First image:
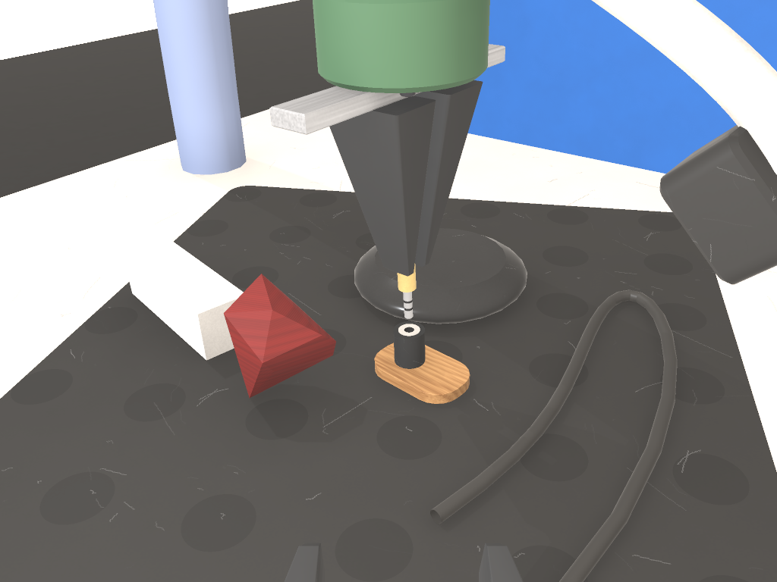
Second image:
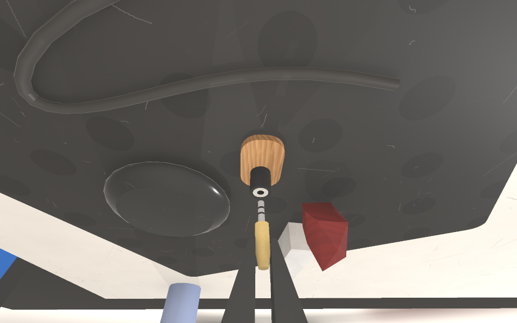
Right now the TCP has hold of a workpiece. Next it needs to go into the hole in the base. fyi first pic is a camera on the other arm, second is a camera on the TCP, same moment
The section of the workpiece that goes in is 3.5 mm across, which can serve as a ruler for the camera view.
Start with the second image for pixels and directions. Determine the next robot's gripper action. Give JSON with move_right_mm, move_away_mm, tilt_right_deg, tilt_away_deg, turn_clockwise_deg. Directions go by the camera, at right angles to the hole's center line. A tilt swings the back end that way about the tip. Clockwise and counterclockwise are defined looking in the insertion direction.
{"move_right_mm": -0.1, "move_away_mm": 0.0, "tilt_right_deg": -2, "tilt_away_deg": -1, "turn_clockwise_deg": 0}
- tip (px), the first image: x=408, y=317
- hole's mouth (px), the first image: x=409, y=329
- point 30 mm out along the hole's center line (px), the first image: x=407, y=265
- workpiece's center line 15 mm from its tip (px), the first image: x=407, y=285
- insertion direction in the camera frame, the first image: [0.03, 0.86, 0.50]
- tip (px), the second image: x=260, y=201
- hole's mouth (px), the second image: x=260, y=192
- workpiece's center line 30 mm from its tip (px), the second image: x=263, y=255
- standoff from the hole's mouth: 6.1 mm
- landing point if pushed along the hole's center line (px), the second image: x=260, y=192
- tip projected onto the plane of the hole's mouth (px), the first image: x=409, y=330
